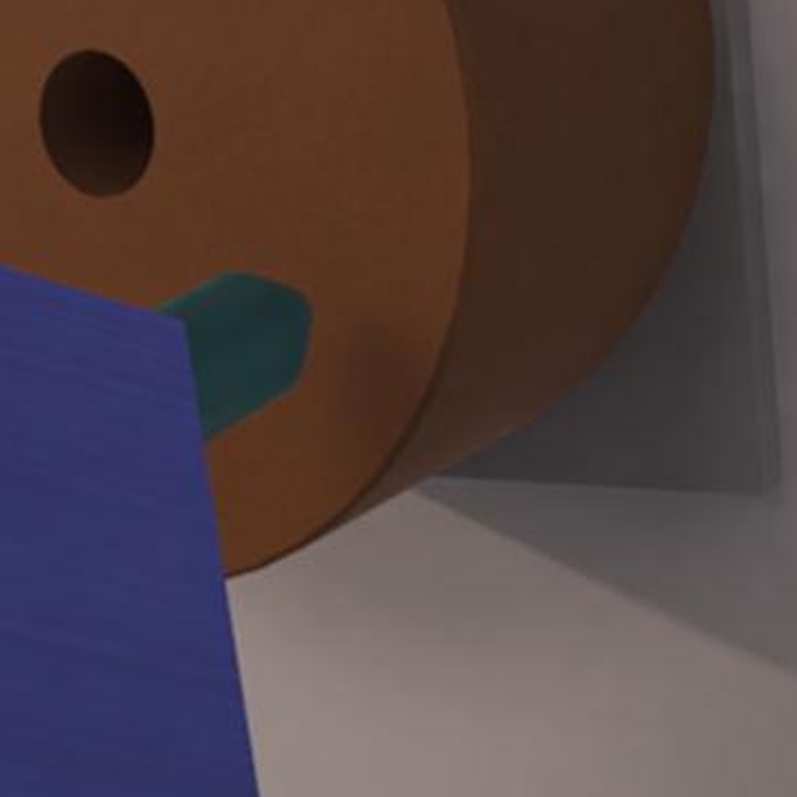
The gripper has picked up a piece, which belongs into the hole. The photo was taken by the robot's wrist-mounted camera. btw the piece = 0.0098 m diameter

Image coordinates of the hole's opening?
x=95, y=124

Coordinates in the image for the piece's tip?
x=287, y=313

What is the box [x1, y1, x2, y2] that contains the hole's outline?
[39, 49, 154, 197]

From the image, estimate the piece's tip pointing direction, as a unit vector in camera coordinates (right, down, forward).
[0.62, -0.35, 0.70]

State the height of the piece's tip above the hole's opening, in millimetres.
9.4 mm

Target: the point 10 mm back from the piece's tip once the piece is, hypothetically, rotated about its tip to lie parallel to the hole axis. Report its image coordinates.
x=207, y=347

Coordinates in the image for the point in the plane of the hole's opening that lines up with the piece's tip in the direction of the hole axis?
x=356, y=284

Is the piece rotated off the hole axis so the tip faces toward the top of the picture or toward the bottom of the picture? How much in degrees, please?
up, 4°

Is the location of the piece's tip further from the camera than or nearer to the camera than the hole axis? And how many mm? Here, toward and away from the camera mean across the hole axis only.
nearer, 20.0 mm

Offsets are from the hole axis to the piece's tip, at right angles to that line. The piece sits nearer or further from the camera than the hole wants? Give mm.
Nearer, 20.0 mm.

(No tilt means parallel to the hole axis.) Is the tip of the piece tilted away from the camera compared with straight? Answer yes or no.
yes

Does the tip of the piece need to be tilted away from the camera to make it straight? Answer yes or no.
no
